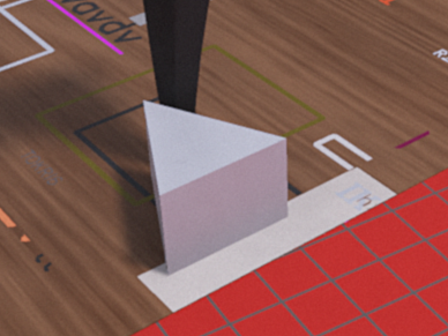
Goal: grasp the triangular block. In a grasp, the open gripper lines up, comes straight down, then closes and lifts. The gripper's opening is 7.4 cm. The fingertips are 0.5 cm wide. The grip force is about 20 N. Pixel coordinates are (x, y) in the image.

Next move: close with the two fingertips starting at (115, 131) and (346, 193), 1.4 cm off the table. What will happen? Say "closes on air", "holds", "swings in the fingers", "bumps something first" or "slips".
holds
